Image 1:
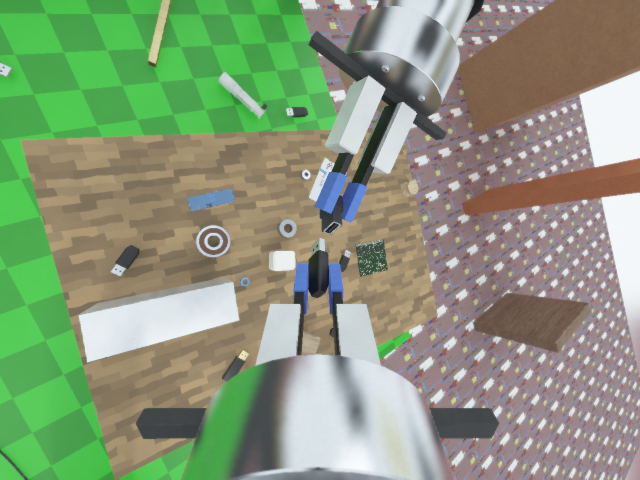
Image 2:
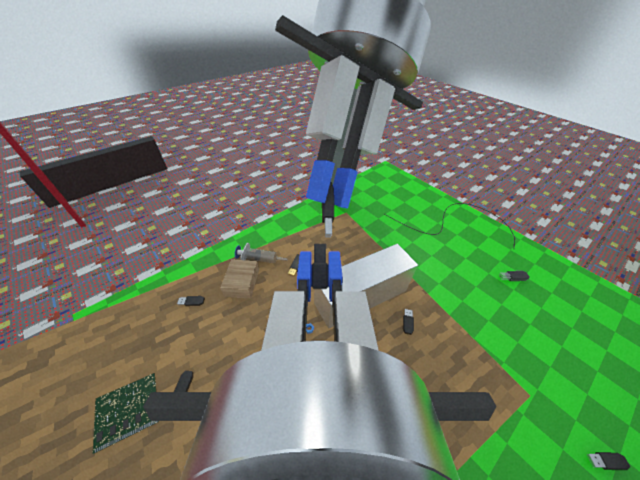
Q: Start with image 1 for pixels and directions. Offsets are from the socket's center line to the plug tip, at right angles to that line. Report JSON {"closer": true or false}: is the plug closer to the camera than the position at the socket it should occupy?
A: {"closer": false}
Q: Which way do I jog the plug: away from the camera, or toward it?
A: toward
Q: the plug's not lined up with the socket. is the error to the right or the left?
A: to the left
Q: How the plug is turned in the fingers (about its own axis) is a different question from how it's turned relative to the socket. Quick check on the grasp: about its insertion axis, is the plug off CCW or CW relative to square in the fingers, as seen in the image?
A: CW
